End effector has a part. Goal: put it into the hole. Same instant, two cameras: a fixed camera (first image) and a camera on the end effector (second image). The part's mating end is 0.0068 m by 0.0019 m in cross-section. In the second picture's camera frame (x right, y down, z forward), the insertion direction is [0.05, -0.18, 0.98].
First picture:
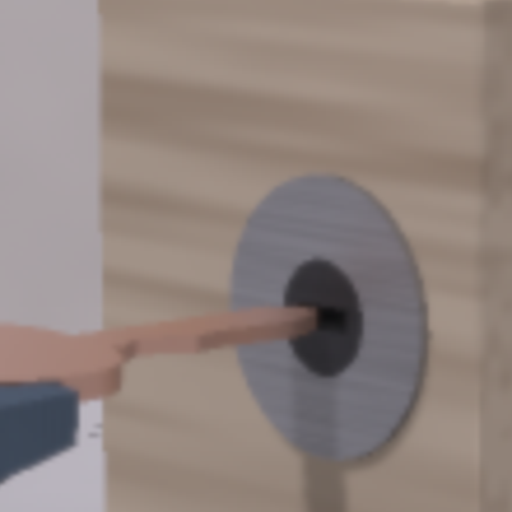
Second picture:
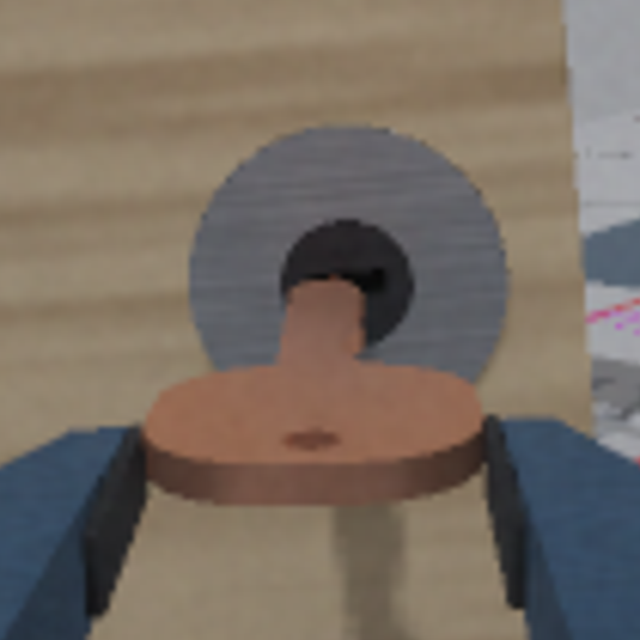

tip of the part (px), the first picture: [310, 317]
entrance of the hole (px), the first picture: [322, 318]
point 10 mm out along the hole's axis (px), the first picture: [252, 328]
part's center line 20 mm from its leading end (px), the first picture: [172, 338]
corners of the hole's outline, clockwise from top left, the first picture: [299, 301], [346, 310], [346, 334], [299, 325]
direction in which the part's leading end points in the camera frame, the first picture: [0.70, -0.12, 0.71]
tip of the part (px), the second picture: [328, 288]
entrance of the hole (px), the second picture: [347, 284]
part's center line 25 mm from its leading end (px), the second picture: [322, 357]
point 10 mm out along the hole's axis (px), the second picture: [340, 311]
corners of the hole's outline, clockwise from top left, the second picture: [306, 274], [385, 268], [387, 295], [309, 301]
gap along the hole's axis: 0.0002 m
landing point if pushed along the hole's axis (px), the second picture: [328, 288]
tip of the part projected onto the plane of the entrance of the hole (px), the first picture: [311, 317]

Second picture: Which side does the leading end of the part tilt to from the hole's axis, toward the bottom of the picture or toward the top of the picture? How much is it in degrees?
1 degree down

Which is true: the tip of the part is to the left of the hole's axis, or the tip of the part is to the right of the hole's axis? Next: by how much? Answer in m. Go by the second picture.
0.0018 m left

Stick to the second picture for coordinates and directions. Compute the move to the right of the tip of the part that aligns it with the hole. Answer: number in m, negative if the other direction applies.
+0.0018

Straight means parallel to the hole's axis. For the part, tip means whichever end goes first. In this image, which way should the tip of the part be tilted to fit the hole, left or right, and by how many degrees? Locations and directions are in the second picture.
Right, 3 degrees

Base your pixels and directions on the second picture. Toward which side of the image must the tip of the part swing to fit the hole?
Right

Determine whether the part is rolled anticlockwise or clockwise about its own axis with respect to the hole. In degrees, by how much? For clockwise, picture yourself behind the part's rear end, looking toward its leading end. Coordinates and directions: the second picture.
4 degrees clockwise

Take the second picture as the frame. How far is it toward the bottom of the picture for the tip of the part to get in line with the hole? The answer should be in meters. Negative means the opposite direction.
-0.0003

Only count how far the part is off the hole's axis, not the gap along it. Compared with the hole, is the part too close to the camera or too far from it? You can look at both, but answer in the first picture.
Too far

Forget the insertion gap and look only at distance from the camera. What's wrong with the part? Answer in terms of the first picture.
Too far from the camera.
